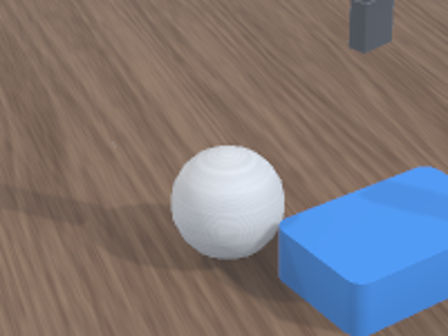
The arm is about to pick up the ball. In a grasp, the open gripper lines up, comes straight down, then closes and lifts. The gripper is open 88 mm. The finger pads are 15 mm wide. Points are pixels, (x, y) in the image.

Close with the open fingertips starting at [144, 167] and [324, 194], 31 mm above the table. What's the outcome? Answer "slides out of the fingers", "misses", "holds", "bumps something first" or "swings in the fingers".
holds
